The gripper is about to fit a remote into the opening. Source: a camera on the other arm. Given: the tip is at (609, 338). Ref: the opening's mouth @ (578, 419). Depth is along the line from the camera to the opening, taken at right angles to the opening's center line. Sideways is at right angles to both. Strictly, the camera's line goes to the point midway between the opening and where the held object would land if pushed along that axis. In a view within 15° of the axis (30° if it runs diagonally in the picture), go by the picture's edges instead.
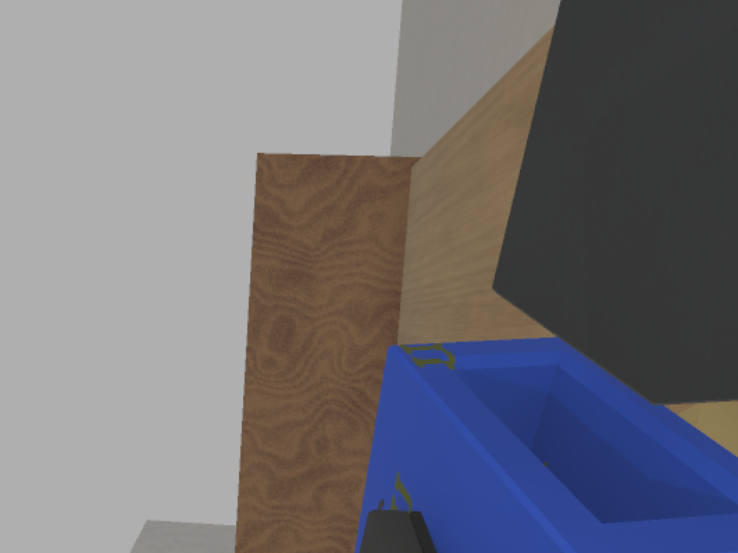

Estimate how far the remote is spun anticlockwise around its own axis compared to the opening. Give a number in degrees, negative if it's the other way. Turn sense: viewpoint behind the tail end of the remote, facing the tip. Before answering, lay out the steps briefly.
Across its tip, its midline runs from (563, 340) to (655, 336)
Matched to the opening, that would run from (563, 340) to (655, 336)
So it's rolled about 0°
So: 0
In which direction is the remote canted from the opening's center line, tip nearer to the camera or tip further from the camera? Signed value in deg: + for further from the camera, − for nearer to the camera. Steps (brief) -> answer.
If it were straight, the remote would be seen about 69° from end-on
It's seen about 70° from end-on
Its tail end leans 70 - 69 = 1° further from the camera, so its tip points nearer to the camera
So: -1
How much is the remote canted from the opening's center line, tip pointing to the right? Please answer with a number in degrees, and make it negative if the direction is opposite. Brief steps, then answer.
Tip at (609, 338)
30 mm back along its center line: (701, 73)
If it were straight, that would be at (700, 73)
The difference has a component of 0.9 px to the right
At about 11.45 px/mm, that's 0.9 / 11.45 = 0.1 mm
Its tail end leans asin(0.1 / 30) = 0° that way
So: 0
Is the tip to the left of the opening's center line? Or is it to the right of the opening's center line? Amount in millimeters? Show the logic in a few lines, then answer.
Tip at (609, 338), opening at (578, 419)
Gap along the axis ≈ 11.8 mm
Pushed straight in, it lands at (582, 418)
Its miss has a component of 3.0 px to the right
Scale that way ≈ 8.47 px/mm
Offset = 3.0 / 8.47 = 0.4 mm
So: Right, 0.4 mm
